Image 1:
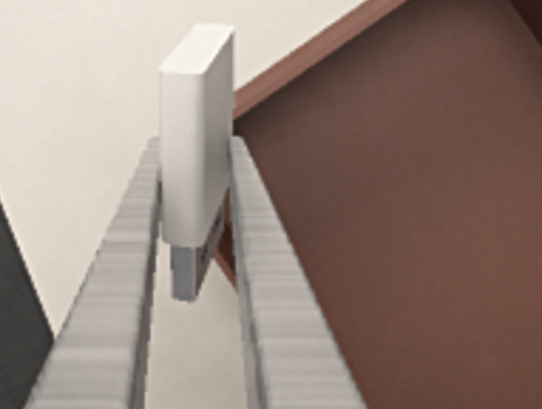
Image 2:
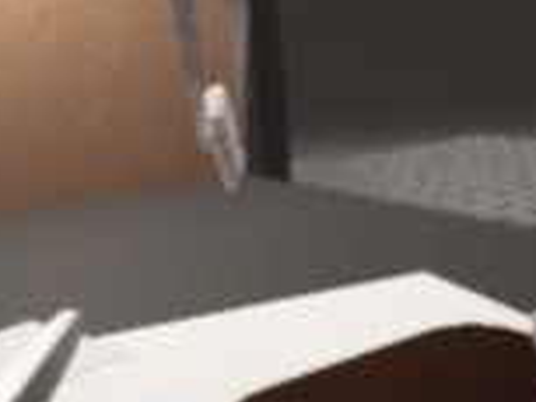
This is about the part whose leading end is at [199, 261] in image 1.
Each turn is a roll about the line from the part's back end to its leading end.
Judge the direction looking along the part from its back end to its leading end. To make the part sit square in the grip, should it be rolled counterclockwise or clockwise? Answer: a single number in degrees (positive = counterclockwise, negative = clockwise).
14
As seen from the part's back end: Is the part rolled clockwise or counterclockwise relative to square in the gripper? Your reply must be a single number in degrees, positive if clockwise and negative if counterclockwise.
14
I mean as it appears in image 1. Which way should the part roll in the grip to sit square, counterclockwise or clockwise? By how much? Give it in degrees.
Counterclockwise, 14°
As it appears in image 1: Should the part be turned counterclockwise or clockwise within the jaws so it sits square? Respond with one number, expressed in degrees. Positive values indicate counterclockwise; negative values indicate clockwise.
14
